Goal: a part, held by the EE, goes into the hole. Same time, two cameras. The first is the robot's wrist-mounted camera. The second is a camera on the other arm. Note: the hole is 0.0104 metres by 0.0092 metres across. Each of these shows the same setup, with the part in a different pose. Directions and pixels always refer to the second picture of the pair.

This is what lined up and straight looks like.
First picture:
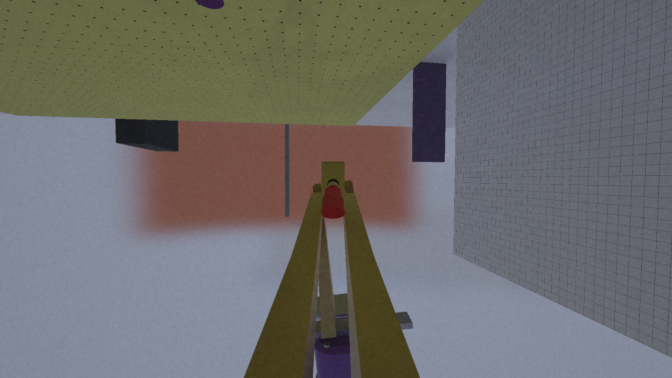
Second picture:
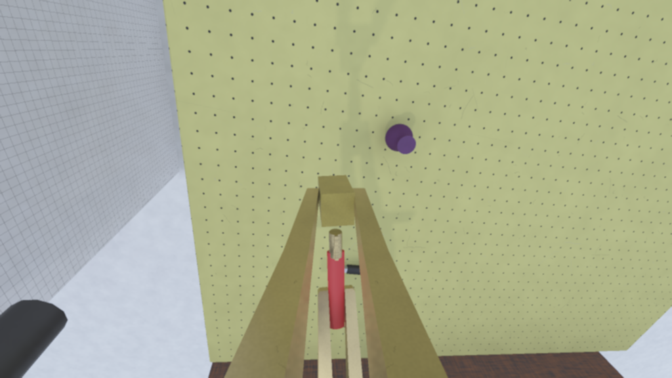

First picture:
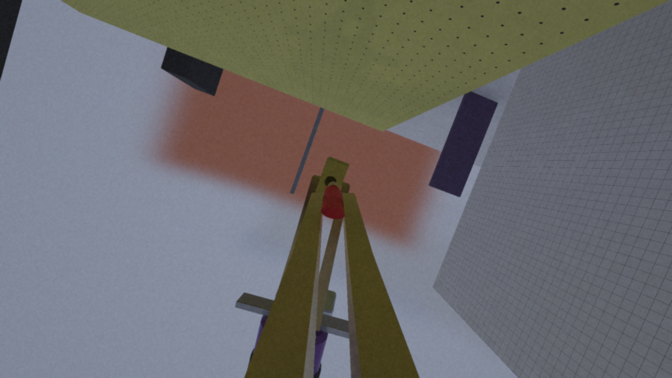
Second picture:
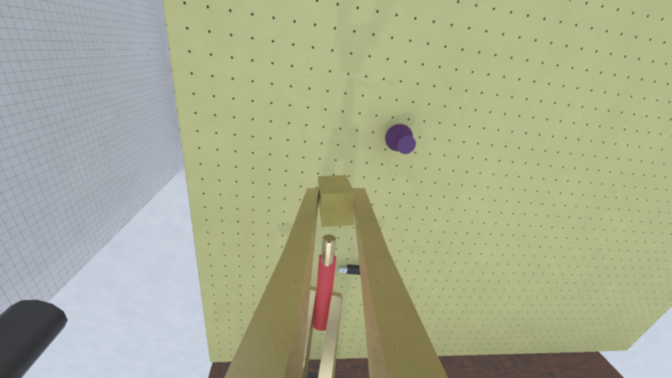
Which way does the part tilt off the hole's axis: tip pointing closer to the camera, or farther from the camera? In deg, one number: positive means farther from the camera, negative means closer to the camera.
-2

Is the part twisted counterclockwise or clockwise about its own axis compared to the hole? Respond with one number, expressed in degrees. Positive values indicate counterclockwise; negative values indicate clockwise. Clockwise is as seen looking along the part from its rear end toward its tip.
7
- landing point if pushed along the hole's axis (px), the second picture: (328, 215)

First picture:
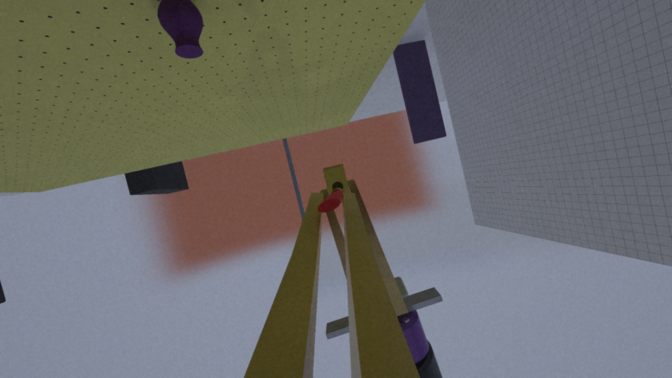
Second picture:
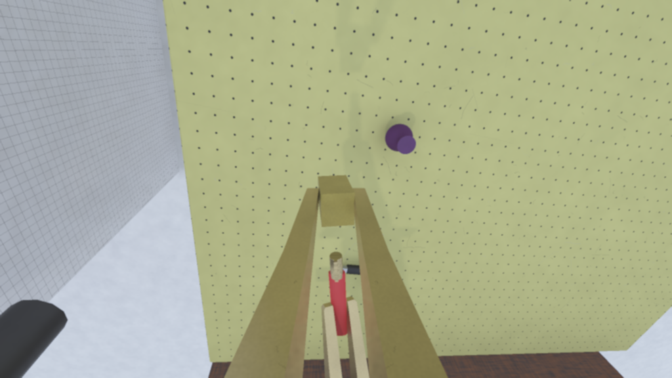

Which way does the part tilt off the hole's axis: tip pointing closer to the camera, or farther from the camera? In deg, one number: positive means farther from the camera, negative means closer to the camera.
-7

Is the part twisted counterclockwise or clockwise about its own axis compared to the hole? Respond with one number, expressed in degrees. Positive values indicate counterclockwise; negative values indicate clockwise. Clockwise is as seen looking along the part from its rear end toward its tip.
9
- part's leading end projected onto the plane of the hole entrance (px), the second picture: (335, 214)

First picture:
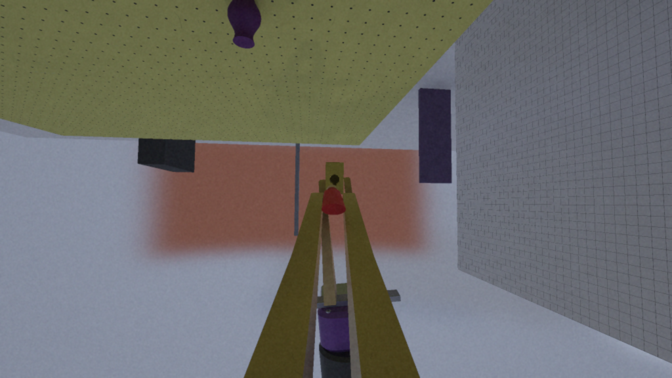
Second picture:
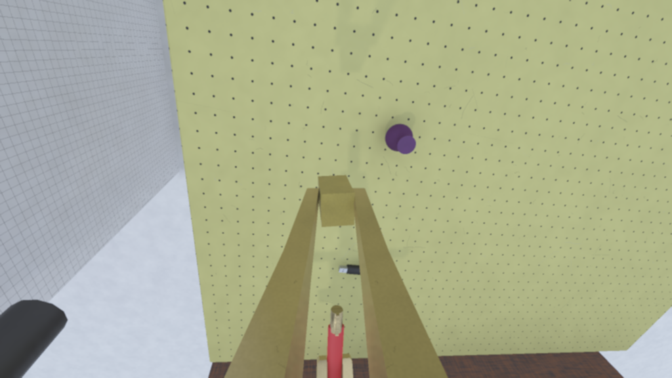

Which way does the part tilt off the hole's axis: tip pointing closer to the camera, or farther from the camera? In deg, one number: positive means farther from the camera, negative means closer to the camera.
2

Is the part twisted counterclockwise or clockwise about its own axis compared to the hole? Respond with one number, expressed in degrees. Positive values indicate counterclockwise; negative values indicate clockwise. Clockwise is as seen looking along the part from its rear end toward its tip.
0
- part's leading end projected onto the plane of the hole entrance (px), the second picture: (335, 218)

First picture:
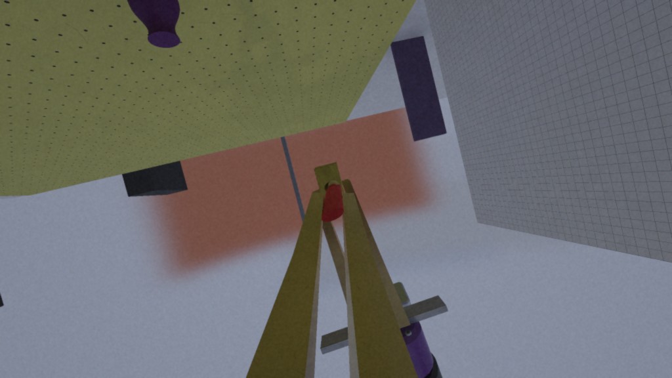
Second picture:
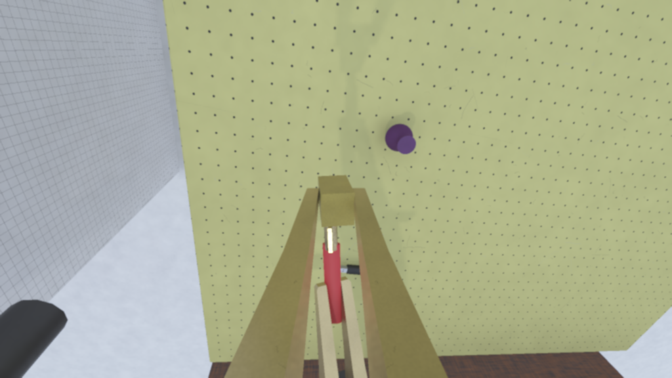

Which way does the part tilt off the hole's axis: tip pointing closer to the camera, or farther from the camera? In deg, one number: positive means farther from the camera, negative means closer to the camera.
1

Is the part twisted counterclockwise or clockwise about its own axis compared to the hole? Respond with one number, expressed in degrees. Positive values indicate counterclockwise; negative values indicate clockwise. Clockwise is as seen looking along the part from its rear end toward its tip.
11
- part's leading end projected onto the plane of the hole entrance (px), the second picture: (330, 213)
